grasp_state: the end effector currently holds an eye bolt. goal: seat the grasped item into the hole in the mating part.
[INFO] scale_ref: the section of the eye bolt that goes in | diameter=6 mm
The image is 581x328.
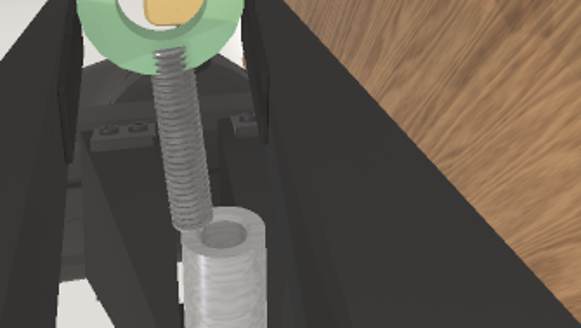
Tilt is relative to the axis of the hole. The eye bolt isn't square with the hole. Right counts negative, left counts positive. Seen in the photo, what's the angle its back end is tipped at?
5°

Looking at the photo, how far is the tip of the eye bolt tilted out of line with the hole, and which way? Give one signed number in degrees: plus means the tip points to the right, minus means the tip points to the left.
5°

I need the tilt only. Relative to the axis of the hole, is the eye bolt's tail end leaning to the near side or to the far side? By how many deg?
1 degree to the near side

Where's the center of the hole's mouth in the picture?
[223, 230]

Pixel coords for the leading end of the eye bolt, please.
[193, 220]

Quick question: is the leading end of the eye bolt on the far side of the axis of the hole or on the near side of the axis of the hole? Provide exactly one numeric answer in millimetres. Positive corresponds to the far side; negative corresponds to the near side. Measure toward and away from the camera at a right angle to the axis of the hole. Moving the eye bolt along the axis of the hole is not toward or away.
-4.1

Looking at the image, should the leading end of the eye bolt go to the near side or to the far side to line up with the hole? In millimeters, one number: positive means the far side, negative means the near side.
4.1

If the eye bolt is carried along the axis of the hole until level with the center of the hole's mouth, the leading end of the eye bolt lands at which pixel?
[194, 250]

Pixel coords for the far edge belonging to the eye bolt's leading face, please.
[193, 207]

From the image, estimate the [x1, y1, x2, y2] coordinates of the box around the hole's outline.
[200, 216, 247, 245]

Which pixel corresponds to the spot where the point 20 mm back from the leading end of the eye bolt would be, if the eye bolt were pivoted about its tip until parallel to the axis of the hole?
[188, 88]

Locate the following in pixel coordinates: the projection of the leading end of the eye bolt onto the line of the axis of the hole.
[222, 201]

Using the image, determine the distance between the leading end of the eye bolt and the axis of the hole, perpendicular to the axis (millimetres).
5.9
